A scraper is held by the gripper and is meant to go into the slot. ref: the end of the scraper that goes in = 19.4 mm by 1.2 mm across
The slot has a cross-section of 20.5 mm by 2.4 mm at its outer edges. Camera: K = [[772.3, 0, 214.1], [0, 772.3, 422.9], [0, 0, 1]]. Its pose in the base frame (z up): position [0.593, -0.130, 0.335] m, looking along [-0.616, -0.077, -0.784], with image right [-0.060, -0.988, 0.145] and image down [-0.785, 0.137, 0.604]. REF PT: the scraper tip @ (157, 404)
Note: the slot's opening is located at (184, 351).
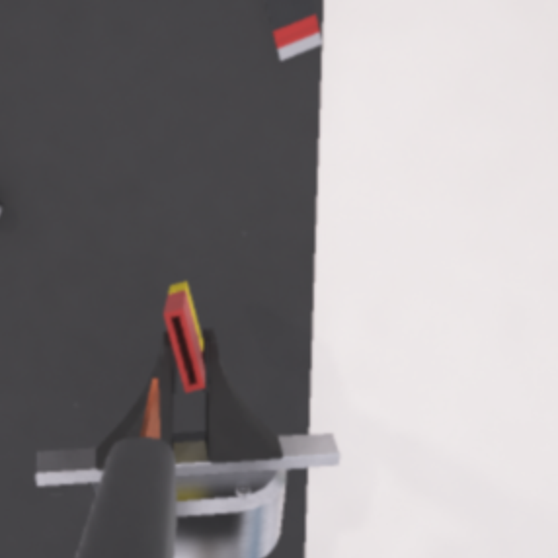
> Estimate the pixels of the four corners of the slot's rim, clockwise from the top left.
(171, 318), (179, 315), (197, 383), (189, 385)
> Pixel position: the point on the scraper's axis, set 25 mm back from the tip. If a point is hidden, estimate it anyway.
(152, 433)
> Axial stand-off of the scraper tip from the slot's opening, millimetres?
Can't tell exactly when looking along the axis: roughly 2 to 25 mm. A side view would settle it.
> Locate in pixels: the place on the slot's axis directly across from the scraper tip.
(183, 358)
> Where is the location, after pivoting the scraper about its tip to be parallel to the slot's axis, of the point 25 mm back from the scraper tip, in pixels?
(152, 433)
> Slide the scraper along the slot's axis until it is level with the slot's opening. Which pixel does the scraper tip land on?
(159, 395)
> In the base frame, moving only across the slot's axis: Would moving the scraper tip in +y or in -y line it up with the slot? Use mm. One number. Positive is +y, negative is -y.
-8.8
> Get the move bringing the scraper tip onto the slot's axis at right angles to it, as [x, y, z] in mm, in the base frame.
[11.8, -8.8, -3.3]
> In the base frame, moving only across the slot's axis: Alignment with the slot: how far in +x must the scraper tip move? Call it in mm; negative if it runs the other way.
11.8
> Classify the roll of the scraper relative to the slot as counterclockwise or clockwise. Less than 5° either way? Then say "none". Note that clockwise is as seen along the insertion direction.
Clockwise
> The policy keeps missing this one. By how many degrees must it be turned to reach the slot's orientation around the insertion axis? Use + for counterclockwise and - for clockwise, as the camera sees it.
14°
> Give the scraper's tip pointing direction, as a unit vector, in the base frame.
[-0.34, -0.10, -0.94]
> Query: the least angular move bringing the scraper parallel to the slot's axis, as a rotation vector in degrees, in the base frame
[0, 0, 0]
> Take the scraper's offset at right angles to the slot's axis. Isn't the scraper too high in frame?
No
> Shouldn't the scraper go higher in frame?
Yes
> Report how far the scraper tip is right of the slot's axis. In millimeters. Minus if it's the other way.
-7.5
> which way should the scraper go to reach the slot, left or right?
right
